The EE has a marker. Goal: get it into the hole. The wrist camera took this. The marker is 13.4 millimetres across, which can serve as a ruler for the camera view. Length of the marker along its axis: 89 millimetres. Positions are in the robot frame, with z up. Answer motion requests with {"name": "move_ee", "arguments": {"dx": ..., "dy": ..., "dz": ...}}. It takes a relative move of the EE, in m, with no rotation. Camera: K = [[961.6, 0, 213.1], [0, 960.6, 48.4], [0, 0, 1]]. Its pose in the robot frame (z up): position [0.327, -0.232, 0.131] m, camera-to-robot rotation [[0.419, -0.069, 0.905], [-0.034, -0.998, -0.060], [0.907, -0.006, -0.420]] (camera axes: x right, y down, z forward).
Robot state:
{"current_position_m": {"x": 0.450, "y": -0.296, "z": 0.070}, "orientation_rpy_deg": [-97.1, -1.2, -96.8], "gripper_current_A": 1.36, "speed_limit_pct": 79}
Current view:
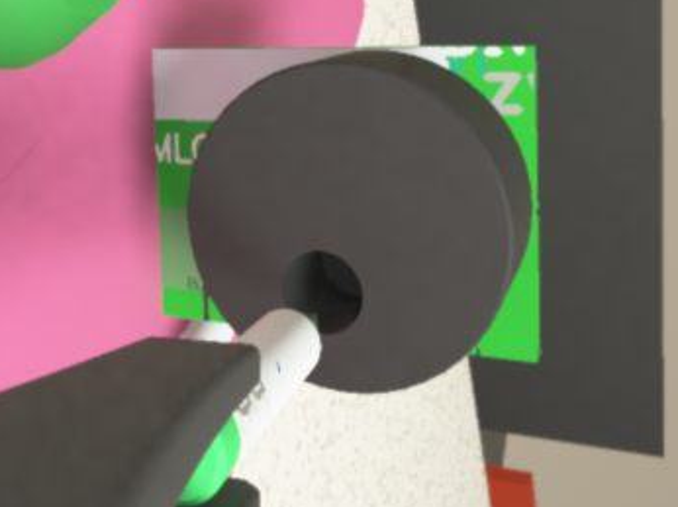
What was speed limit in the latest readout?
79%
